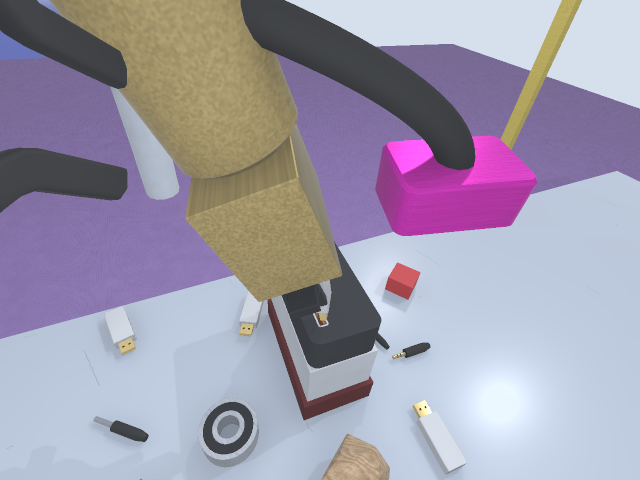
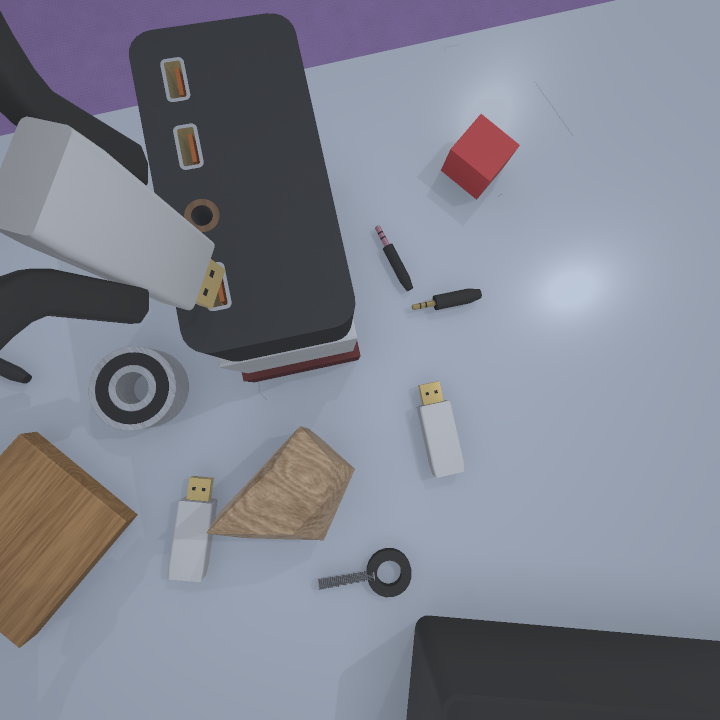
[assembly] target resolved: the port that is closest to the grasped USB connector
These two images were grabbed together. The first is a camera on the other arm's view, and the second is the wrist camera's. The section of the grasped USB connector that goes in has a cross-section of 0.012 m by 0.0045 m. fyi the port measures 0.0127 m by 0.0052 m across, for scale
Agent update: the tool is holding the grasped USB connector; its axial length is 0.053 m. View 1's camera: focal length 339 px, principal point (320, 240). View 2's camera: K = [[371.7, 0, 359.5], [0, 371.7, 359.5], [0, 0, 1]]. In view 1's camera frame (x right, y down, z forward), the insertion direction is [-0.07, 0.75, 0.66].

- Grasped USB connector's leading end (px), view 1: (324, 313)
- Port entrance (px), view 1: (320, 317)
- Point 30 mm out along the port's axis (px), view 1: (323, 289)
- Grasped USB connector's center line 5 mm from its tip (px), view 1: (323, 308)
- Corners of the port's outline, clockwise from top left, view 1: (313, 311), (320, 309), (327, 324), (320, 326)
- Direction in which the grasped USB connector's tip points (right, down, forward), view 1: [0.12, 0.75, 0.65]
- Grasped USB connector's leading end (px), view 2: (212, 287)
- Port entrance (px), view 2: (215, 286)
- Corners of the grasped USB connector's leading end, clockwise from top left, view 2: (212, 266), (226, 269), (212, 309), (198, 305)
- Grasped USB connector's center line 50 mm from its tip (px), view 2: (44, 185)
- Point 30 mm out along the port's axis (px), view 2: (172, 249)
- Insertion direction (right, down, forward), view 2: [-0.06, 0.08, 0.99]
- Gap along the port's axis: 9 mm
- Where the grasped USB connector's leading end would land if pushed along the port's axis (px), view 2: (221, 295)
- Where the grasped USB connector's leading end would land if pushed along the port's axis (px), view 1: (323, 320)
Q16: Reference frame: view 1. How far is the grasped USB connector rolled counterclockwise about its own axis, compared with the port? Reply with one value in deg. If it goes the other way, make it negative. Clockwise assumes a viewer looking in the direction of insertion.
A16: -29
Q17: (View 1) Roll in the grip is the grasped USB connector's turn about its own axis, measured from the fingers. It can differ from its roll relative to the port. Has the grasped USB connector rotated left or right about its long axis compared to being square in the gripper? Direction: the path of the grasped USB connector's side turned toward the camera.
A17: Left
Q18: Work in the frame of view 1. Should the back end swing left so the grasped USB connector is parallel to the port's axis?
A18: No
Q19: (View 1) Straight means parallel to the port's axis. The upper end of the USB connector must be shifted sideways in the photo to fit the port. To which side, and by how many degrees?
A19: Right, 10°
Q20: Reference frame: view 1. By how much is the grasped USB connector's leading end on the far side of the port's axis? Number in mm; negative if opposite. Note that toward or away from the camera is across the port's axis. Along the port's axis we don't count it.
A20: -2
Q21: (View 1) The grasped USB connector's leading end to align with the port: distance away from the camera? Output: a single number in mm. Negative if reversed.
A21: +2
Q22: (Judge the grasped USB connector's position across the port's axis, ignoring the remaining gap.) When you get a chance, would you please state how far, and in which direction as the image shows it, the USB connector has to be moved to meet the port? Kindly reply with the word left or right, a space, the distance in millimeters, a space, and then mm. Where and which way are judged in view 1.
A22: left 3 mm
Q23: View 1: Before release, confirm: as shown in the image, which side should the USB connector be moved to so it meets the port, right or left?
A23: Left
